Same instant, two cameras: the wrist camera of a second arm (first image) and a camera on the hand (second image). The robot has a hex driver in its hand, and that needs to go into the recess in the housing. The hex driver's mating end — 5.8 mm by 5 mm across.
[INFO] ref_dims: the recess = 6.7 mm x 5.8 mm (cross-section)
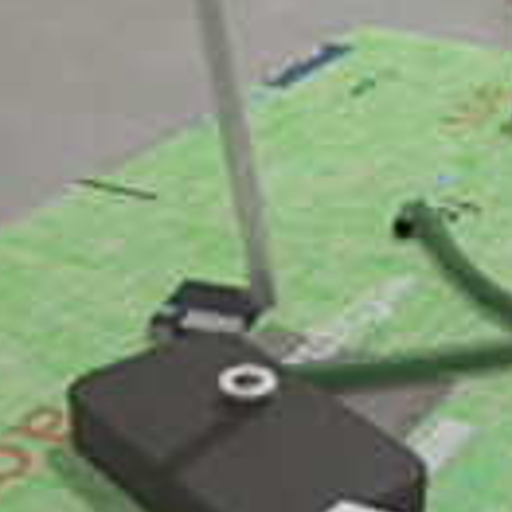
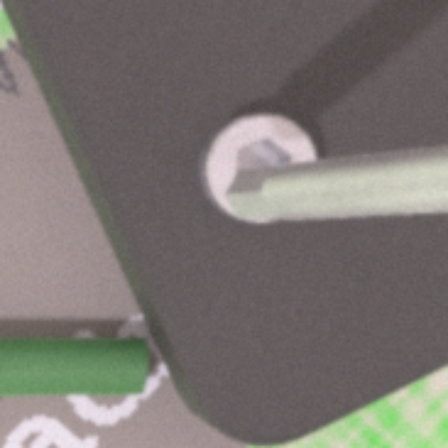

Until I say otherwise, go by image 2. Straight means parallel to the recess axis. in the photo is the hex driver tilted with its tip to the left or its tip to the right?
left

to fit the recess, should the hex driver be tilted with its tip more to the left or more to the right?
right

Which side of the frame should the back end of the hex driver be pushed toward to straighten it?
Left

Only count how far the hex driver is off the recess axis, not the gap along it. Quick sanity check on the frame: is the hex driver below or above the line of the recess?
Below

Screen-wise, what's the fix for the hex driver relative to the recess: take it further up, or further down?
Take it further up on the screen.

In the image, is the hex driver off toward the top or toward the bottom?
Bottom

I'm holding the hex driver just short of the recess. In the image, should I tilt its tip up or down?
Up

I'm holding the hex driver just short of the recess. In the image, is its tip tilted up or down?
Down

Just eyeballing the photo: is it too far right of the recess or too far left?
It's too far left.

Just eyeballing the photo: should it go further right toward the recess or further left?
It should go further right.

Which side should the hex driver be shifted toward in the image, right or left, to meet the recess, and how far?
Right, 5 mm
